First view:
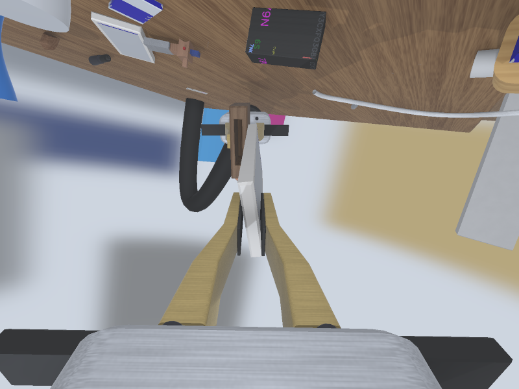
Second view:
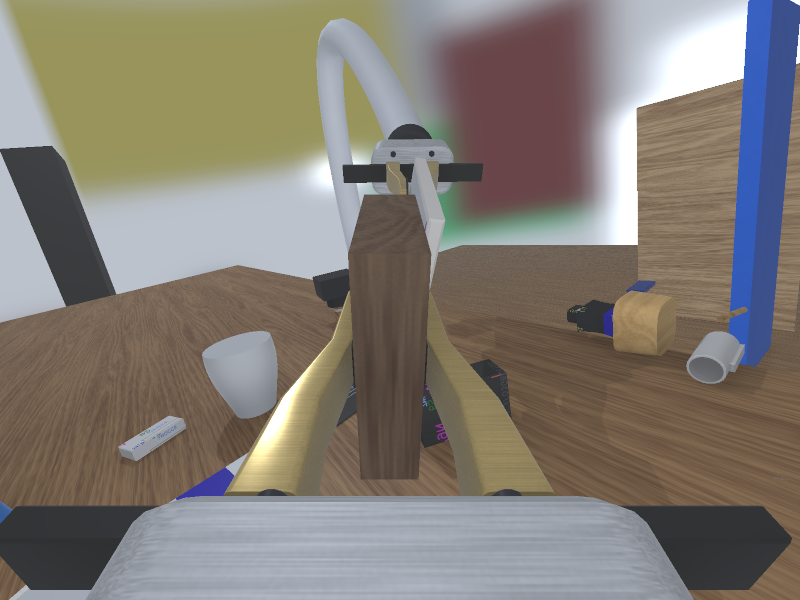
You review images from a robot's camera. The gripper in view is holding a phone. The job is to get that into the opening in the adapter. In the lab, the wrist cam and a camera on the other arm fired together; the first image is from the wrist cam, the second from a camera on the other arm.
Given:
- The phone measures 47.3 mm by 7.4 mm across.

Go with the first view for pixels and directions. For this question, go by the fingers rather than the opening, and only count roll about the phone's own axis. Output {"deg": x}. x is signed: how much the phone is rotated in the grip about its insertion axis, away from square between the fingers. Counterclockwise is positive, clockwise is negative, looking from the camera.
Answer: {"deg": 8}
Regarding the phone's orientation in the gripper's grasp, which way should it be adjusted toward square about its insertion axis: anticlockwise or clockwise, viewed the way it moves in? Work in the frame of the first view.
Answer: Clockwise
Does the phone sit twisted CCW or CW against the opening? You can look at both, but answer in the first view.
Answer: It sits twisted 7° CCW.
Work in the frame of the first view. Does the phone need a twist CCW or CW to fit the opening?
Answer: It needs a 7° twist CW.
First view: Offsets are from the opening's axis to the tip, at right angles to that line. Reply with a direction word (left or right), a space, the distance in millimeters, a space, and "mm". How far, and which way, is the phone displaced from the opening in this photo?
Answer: right 18.5 mm
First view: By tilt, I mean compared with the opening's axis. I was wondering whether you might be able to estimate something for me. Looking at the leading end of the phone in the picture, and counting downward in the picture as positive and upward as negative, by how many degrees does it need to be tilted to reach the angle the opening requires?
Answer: +6°
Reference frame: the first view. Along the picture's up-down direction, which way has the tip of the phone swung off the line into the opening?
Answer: Upward
